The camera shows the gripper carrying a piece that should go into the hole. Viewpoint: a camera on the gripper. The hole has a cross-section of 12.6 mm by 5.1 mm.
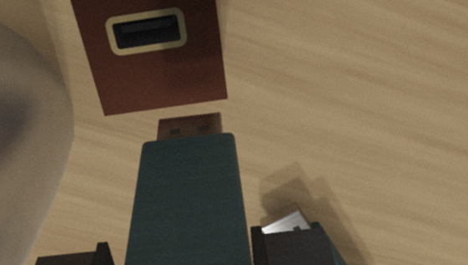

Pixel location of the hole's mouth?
[146, 32]
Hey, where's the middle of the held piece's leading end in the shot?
[191, 125]
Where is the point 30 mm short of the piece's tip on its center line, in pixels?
[191, 228]
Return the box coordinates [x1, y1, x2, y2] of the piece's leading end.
[158, 111, 223, 138]
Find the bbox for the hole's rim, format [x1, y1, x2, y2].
[111, 13, 181, 49]
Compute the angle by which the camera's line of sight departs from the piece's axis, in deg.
29°
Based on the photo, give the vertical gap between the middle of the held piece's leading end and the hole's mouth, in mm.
10.2 mm
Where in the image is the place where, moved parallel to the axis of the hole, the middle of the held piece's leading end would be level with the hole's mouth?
[191, 101]
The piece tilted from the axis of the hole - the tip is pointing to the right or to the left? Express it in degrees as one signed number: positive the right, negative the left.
0
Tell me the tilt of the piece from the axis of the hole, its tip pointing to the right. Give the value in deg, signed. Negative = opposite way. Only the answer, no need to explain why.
0
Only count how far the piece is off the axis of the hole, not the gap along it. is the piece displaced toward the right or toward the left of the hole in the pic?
toward the right
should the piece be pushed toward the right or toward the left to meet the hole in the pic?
toward the left
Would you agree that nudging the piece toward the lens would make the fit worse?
No
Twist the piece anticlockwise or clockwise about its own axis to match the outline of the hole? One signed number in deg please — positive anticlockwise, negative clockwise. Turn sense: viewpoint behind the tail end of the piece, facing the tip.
1
